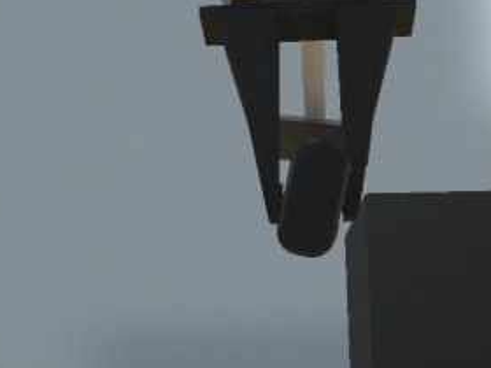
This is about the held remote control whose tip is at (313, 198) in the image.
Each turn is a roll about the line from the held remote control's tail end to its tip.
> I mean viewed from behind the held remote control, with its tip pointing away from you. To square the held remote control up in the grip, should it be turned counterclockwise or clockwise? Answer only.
Clockwise
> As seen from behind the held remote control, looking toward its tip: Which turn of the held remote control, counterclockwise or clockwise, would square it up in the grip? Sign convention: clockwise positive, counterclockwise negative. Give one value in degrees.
13
